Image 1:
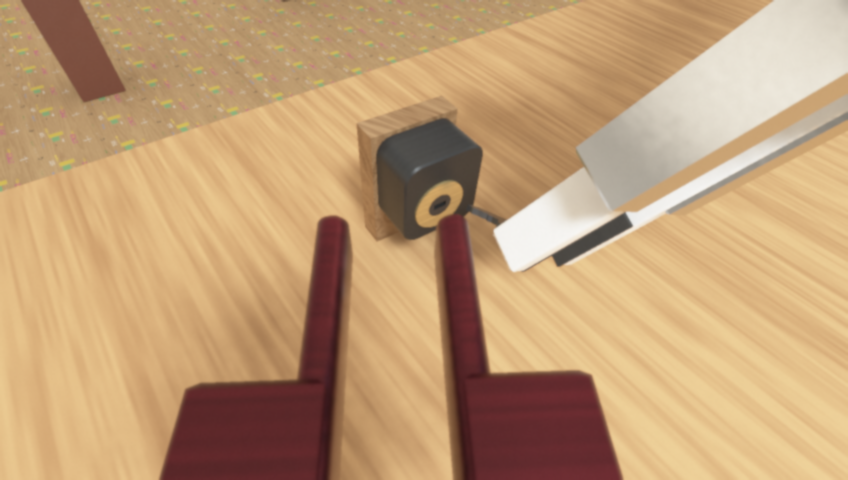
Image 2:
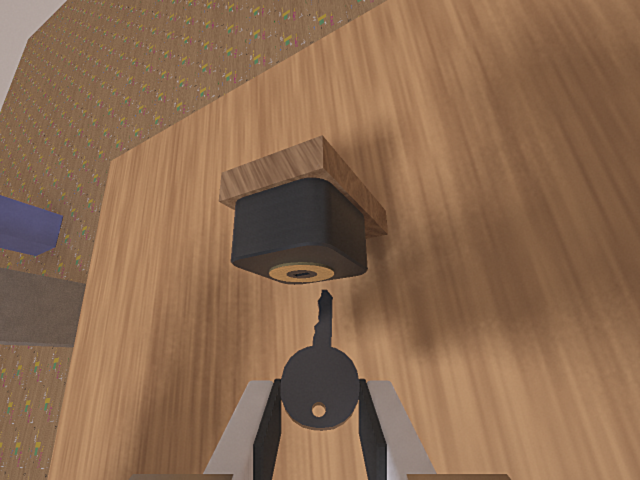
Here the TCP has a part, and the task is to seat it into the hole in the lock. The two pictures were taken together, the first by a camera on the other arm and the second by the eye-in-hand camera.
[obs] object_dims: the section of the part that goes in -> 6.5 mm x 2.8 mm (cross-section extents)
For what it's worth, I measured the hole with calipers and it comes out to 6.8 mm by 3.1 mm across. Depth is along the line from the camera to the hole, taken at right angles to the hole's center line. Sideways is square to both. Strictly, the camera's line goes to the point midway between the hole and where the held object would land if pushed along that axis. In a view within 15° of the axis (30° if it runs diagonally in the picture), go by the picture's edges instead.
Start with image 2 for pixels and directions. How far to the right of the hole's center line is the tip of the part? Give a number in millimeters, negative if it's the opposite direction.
9
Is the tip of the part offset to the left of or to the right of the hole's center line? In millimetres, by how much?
Right, 9 mm
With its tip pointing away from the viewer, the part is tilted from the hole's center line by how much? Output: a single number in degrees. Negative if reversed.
19
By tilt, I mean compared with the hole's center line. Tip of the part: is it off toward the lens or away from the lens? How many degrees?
Away from the lens, 19°
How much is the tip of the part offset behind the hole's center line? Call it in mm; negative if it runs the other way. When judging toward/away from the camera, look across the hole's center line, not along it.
-5
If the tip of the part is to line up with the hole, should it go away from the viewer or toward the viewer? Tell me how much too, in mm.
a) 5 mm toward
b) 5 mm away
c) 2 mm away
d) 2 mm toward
b
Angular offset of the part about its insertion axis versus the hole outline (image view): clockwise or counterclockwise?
clockwise
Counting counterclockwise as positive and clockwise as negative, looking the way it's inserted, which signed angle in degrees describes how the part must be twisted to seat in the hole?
29°
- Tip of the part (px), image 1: (468, 207)
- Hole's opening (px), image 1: (439, 205)
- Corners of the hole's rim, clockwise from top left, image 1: (434, 205), (446, 200), (445, 204), (433, 210)
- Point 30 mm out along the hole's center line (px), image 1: (480, 248)
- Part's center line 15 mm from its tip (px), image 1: (492, 218)
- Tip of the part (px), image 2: (324, 291)
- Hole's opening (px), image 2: (301, 274)
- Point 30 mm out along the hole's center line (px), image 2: (301, 353)
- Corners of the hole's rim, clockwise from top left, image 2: (292, 274), (307, 272), (311, 274), (296, 276)
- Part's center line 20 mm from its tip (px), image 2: (321, 342)
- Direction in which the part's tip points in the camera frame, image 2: [0.05, -0.76, 0.64]
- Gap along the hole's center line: 8 mm
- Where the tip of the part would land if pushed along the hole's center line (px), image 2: (323, 270)
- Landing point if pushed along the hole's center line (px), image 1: (457, 196)
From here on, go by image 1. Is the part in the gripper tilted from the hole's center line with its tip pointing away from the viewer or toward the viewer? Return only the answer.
Away
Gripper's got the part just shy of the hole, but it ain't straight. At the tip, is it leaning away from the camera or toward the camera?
Away
